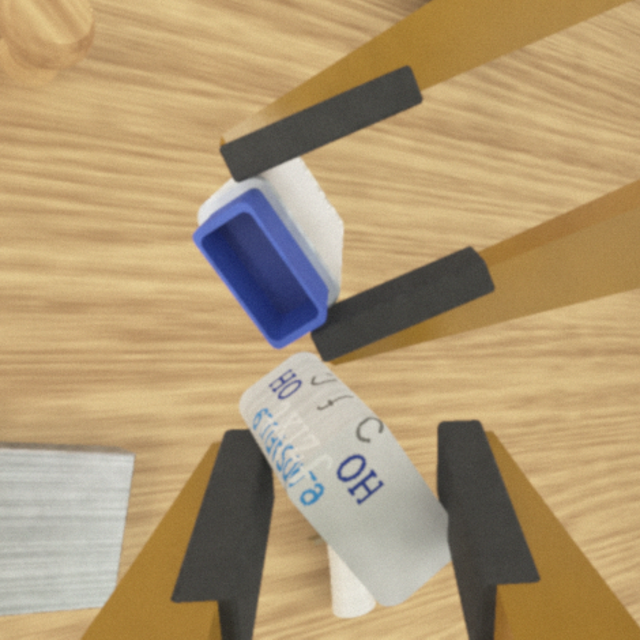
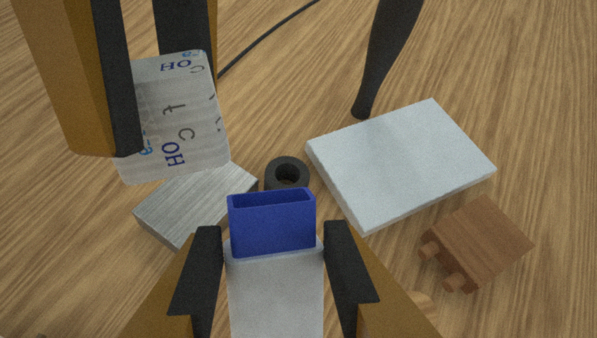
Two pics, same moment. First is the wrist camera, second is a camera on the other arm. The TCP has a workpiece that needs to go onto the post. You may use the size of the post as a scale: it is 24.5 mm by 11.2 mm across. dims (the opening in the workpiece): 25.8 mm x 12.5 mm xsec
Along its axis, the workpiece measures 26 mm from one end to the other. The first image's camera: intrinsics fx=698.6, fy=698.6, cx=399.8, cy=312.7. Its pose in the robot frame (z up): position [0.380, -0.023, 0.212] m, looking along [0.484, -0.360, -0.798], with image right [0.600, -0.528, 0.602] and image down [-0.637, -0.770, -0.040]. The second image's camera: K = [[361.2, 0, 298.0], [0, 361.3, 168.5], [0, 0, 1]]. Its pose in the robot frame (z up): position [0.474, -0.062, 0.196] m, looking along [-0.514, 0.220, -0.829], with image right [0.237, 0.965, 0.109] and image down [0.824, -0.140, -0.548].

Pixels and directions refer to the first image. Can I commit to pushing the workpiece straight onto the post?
No. Tilt the workpiece's tail end 20° left and 7° away from the camera, pivoting on its leading end. Shift the workpiece 14 mm left and 20 mm toward the camera. Then guide it straight on.
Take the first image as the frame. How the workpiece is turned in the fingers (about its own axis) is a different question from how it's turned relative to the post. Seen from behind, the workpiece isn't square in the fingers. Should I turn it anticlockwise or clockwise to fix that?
clockwise
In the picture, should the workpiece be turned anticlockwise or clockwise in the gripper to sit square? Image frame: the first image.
clockwise
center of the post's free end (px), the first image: (261,278)
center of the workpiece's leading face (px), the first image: (316,433)
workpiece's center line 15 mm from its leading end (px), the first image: (350,477)
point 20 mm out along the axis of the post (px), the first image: (244,318)
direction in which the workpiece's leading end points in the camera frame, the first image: [-0.42, -0.26, 0.87]
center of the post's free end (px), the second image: (270,197)
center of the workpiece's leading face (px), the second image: (178,160)
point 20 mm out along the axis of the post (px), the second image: (267,128)
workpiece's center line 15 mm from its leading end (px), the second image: (160,111)
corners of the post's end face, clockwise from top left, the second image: (226,194), (307,186), (317,200), (228,210)
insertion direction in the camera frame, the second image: [0.01, 0.95, 0.32]
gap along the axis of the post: 12 mm
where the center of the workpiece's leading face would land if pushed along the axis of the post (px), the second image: (183,200)
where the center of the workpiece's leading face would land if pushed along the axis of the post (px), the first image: (319,400)
